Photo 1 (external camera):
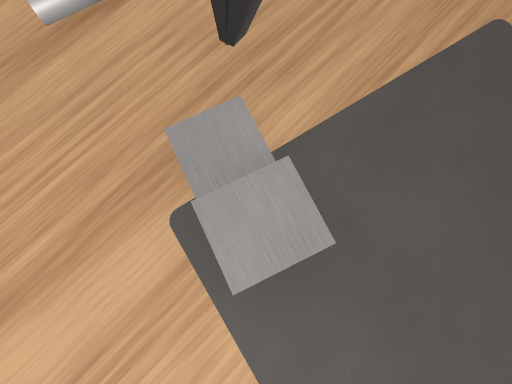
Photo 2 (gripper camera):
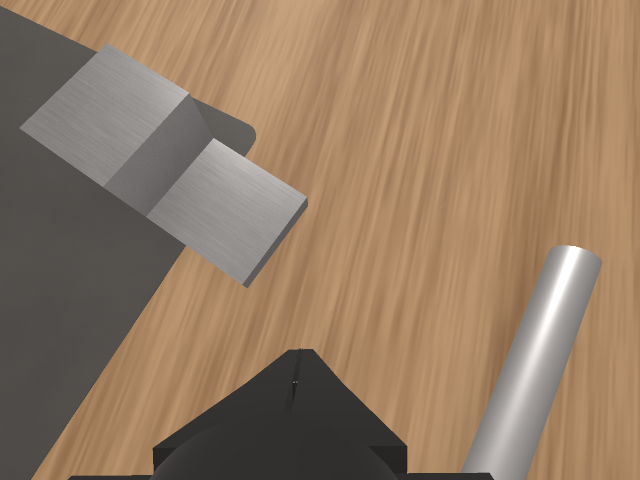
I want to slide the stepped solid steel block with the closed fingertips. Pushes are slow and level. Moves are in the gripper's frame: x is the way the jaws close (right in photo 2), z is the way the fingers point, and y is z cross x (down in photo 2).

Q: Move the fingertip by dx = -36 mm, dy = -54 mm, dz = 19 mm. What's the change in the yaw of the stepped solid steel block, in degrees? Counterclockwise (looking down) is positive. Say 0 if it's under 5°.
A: 0

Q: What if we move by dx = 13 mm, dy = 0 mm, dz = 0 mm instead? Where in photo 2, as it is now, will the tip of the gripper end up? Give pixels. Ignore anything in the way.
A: (329, 366)

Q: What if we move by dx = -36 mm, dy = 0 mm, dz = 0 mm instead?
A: (220, 367)

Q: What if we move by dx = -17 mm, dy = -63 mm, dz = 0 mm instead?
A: (260, 225)

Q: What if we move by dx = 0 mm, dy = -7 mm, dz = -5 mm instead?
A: (300, 356)
